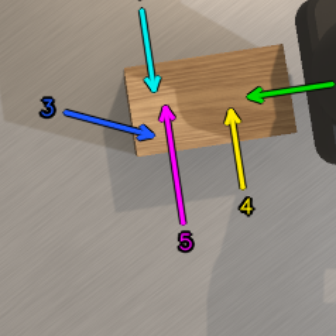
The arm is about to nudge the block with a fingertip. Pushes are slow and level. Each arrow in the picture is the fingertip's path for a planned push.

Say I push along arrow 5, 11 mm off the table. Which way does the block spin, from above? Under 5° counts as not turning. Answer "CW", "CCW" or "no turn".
CW
